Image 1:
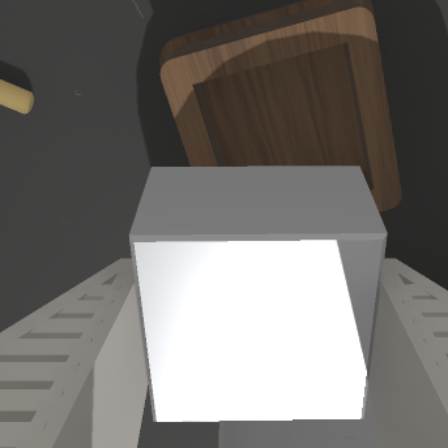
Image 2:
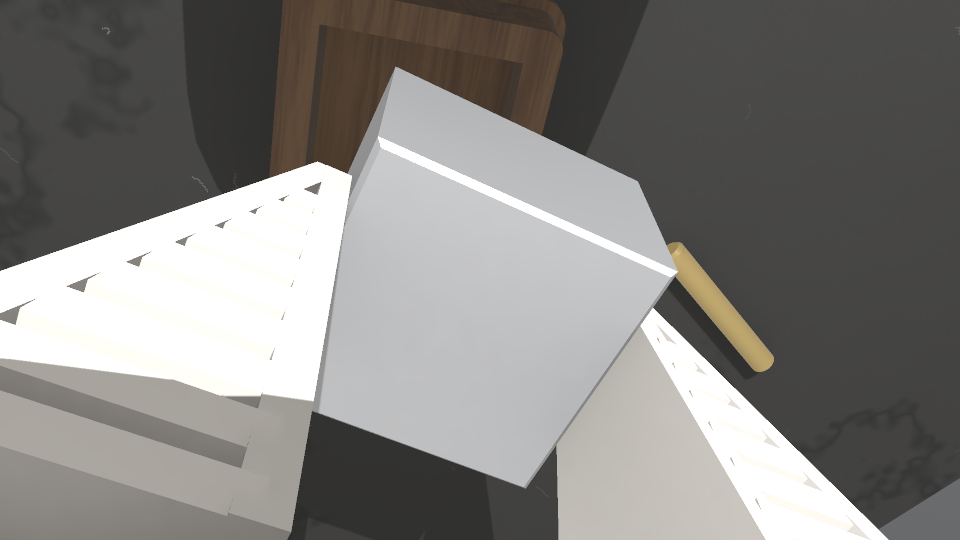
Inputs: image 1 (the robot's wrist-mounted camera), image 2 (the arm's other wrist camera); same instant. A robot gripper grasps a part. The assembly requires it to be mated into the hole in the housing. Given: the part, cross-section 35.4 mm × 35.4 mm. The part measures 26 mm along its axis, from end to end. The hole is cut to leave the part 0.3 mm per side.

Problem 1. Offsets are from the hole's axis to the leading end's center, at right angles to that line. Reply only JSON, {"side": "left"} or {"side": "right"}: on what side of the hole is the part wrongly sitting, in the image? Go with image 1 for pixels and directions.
{"side": "left"}

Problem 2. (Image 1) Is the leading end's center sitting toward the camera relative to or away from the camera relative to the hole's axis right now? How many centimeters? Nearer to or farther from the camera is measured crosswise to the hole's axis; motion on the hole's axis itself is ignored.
away, 0.75 cm

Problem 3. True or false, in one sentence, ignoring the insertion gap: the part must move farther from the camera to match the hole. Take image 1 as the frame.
False, it must not move farther from the camera.

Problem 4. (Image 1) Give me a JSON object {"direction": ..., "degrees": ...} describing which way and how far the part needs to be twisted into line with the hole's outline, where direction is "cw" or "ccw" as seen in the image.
{"direction": "ccw", "degrees": 15}

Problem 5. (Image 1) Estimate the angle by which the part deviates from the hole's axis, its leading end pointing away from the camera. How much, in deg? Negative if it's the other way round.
-2

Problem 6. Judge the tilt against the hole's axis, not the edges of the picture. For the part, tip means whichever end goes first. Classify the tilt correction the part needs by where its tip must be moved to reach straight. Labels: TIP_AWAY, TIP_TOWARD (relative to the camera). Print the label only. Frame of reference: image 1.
TIP_AWAY
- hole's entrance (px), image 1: (287, 139)
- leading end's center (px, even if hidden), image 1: (256, 254)
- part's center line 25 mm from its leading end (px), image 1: (259, 335)
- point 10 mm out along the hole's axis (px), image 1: (289, 153)
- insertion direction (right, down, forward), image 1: [-0.01, -0.53, 0.85]
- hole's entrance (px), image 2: (406, 138)
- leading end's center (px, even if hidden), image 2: (461, 233)
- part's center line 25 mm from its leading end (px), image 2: (461, 333)
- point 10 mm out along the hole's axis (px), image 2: (403, 160)
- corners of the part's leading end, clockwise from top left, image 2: (398, 72), (629, 181), (513, 365), (303, 281)
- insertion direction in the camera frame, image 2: [-0.01, -0.53, 0.85]
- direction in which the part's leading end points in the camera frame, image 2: [-0.01, -0.50, 0.87]
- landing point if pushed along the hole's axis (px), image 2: (461, 118)
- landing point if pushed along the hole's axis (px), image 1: (256, 171)

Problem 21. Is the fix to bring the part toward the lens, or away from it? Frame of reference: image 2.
Away from the lens, 4.8 mm.

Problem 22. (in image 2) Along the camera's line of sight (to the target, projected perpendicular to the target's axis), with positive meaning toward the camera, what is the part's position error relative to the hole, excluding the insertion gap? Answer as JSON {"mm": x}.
{"mm": 4.8}

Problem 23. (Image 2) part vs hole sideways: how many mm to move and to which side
9.8 mm, left

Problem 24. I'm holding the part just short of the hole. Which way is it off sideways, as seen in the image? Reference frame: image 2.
Right.
